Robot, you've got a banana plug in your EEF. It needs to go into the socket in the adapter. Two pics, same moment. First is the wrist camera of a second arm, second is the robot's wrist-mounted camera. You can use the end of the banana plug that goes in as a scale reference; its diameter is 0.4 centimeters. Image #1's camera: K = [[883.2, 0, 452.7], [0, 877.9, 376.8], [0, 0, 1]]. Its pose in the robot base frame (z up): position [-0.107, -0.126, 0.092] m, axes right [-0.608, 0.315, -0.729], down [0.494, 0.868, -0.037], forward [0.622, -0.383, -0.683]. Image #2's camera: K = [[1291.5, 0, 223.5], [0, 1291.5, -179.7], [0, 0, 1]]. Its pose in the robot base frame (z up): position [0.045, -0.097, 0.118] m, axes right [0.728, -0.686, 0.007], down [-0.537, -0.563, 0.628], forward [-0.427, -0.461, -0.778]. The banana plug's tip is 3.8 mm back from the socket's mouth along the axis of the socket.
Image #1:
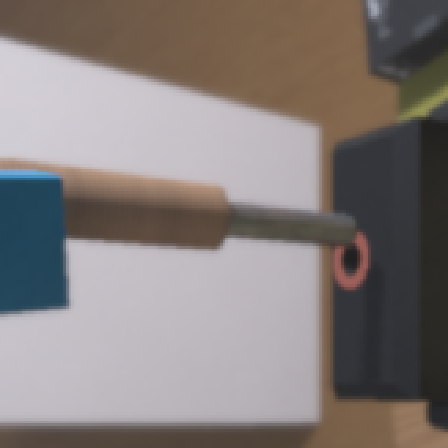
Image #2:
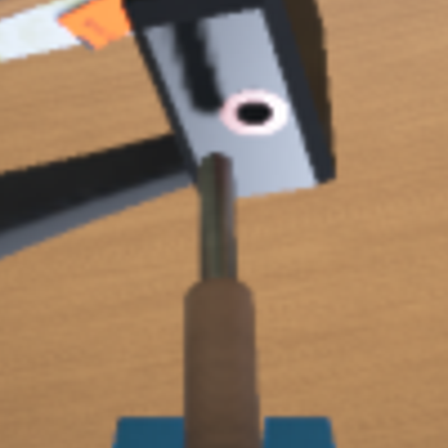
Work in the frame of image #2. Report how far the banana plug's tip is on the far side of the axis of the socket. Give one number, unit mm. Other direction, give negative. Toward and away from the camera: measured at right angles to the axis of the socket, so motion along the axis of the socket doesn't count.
+3.7

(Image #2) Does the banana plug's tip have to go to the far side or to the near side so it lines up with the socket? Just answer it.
near side

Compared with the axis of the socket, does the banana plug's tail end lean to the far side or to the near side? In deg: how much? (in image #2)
1.7° to the near side

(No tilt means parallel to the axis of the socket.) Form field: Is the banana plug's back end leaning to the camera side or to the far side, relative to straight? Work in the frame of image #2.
The back end leans 1.7° to the camera side.

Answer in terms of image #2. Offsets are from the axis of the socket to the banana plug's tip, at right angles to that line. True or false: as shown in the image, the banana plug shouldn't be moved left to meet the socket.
True

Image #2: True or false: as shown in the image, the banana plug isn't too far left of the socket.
False

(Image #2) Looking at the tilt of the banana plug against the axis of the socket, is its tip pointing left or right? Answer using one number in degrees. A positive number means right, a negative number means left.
-1.4
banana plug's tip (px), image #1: x=350, y=232
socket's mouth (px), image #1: x=351, y=259
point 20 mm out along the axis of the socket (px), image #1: x=210, y=243
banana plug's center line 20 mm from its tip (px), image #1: x=197, y=216
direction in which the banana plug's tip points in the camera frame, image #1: [0.75, -0.02, 0.66]
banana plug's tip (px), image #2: x=215, y=160
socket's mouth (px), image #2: x=254, y=113
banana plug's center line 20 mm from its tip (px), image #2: x=219, y=315
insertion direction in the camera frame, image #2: [0.00, -0.60, 0.80]
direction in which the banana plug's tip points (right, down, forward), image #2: [-0.02, -0.58, 0.82]
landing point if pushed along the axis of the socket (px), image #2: x=216, y=134
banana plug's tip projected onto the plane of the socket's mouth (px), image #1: x=375, y=235

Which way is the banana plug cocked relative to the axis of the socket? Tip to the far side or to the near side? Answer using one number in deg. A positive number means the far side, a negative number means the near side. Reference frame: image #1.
-1.5

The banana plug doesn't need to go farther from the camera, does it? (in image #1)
Yes, it does.

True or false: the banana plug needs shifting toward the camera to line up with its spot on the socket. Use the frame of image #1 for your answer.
False
